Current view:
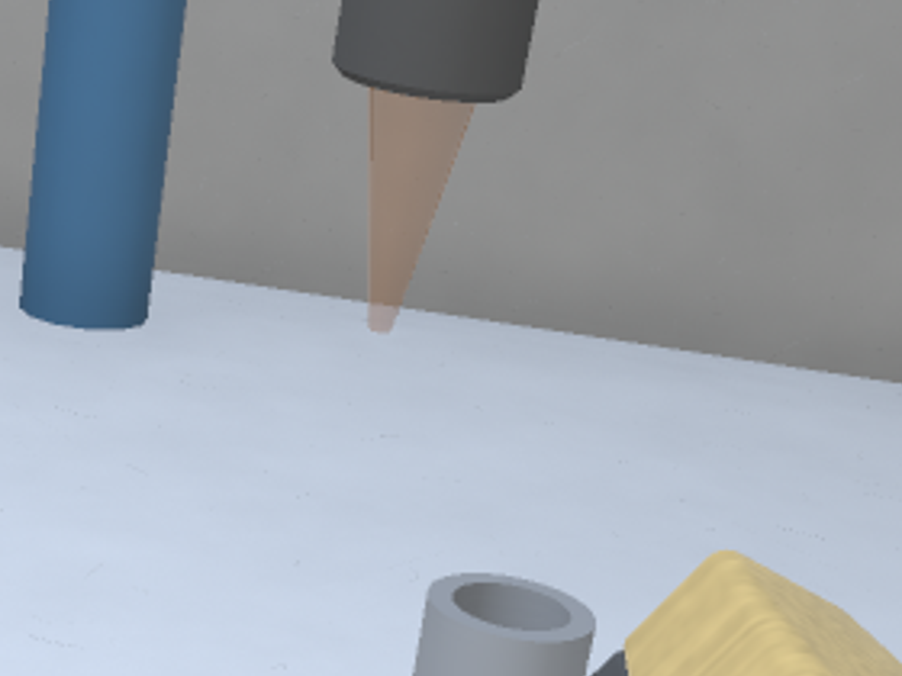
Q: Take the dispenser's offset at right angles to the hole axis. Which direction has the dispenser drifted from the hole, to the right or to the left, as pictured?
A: It has drifted to the left.

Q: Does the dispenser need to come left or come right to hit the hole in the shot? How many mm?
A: Right, 18.0 mm

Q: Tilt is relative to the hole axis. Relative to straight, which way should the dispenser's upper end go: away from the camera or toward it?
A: Its upper end should go away from the camera.

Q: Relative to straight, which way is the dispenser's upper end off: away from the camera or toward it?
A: Its upper end is off toward the camera.

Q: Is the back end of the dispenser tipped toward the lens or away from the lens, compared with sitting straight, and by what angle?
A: Toward the lens, 3°

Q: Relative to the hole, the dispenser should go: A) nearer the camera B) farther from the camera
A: A

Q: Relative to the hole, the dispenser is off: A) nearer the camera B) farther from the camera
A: B

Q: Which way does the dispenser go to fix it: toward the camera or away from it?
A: Toward the camera, 2.8 mm.
